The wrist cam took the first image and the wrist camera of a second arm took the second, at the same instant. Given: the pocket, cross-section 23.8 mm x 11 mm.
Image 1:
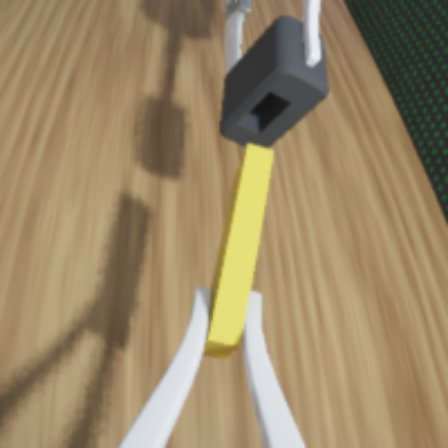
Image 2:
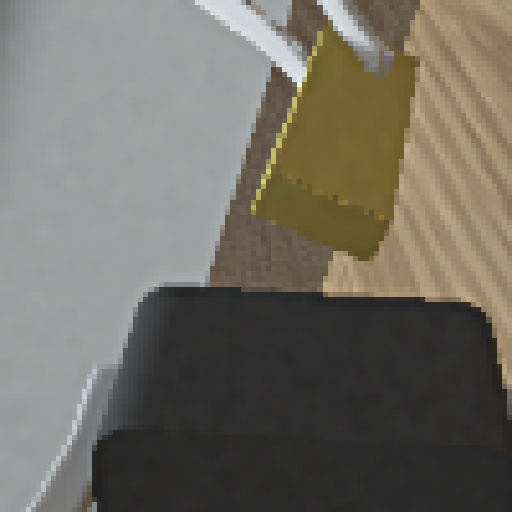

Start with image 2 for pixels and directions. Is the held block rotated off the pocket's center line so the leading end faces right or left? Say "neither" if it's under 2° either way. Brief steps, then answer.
Leading end at (320, 218)
50 mm back along its center line: (354, 95)
If it were straight, that would be at (327, 108)
The difference has a component of 27.1 px right
At about 4.83 px/mm, that's 27.1 / 4.83 = 5.6 mm
Its rear end leans asin(5.6 / 50) = 6° that way, so its leading end points left
Answer: Left

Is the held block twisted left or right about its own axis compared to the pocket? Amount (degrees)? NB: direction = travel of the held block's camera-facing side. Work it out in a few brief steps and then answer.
Across its leading end, its midline runs from (259, 192) to (381, 244)
Matched to the pocket, that would run from (255, 211) to (386, 225)
So it's rolled about 20° right
Answer: Right, 20°

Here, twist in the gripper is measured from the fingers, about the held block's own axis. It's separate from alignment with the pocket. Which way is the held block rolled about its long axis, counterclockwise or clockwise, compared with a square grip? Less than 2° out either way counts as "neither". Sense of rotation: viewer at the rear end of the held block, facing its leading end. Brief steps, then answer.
Across its leading end, its midline runs from (259, 192) to (381, 244)
Square in the fingers, that would run from (265, 183) to (375, 252)
So it's rolled about 11° clockwise
Answer: Clockwise

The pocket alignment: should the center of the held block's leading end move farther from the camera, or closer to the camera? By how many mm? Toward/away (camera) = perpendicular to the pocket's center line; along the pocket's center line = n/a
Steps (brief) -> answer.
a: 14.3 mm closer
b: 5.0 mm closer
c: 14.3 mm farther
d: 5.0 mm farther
Image 2: leading end at (320, 218), pocket at (320, 340)
Image 1: leading end at (253, 163), pocket at (263, 114)
Let g be the gap along the axis, d the offset away from image 2's camera, and s the offset to the right in image 2
s ≈ -1.0 mm
In image 2 it looks 20.4 mm out along the axis: 0.55 g - 0.84 d = 20.4
In image 1 it looks 18.6 mm out along the axis: 0.72 g + 0.4 d + 0.57 s = 18.6
Solving: g = 29.4 mm, d = -5.0 mm
Answer: d

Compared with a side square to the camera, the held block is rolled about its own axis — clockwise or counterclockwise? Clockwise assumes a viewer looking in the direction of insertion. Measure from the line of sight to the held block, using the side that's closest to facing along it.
Counterclockwise

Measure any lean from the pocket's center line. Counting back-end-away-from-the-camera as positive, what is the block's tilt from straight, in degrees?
-4 degrees

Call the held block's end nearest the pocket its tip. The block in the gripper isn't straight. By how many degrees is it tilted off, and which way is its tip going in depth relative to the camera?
4°, tip away from the camera
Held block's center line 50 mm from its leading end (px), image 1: (229, 288)
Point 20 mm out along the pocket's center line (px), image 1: (263, 150)
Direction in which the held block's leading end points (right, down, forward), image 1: [0.17, -0.79, 0.60]
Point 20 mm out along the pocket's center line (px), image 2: (323, 272)
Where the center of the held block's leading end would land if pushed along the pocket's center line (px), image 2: (315, 310)
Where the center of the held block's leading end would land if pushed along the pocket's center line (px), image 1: (255, 107)
